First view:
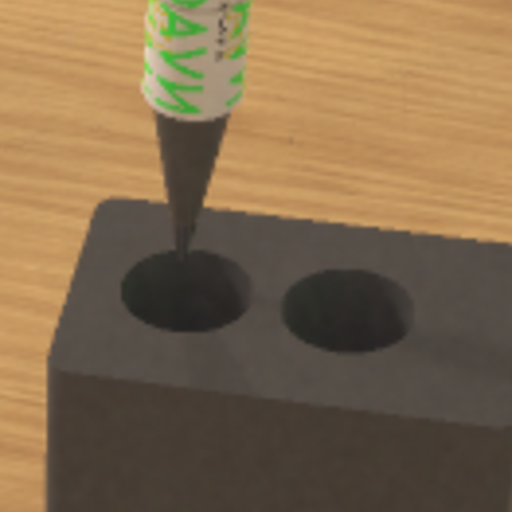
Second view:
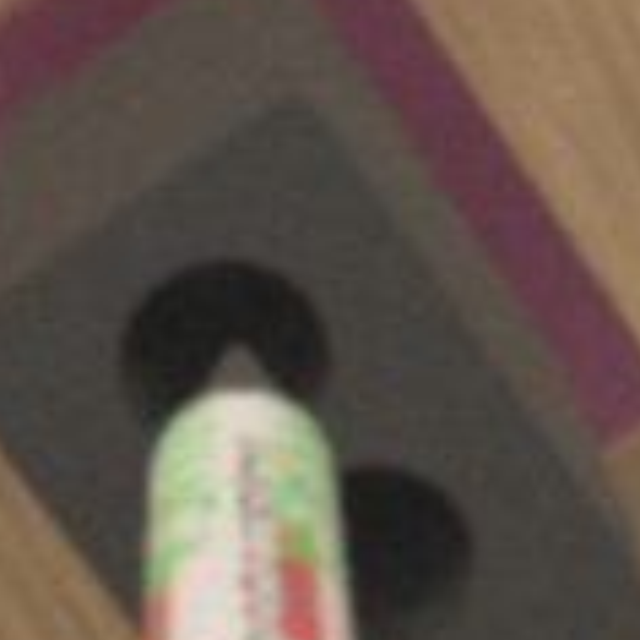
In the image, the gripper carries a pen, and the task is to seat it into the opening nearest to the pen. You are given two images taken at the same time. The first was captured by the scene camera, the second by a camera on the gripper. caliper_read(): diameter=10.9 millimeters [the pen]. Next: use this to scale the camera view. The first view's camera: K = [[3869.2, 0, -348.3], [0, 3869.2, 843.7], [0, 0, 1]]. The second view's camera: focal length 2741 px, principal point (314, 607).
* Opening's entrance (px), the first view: (187, 290)
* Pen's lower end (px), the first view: (181, 258)
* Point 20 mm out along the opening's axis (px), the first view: (194, 146)
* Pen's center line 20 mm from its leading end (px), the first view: (191, 117)
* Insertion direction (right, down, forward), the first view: [0.06, 0.69, 0.72]
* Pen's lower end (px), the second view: (238, 350)
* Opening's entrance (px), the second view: (225, 365)
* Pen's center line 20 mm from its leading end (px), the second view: (241, 454)
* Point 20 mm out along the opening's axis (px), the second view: (232, 457)
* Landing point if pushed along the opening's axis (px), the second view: (237, 338)
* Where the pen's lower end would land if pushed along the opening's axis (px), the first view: (180, 279)
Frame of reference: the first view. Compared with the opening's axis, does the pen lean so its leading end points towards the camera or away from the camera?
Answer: Away
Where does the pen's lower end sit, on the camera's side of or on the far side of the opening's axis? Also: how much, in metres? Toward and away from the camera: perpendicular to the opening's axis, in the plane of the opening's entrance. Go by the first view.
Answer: 0.0019 m to the far side
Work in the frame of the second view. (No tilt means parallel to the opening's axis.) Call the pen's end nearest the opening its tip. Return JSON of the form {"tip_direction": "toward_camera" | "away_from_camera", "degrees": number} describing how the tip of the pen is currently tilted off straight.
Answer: {"tip_direction": "toward_camera", "degrees": 2}
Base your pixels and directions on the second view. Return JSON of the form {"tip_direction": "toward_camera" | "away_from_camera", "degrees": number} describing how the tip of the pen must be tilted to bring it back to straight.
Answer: {"tip_direction": "away_from_camera", "degrees": 2}
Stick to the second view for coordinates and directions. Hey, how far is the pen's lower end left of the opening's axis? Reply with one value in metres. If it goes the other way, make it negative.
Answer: -0.0010
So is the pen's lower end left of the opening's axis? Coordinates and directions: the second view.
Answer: No
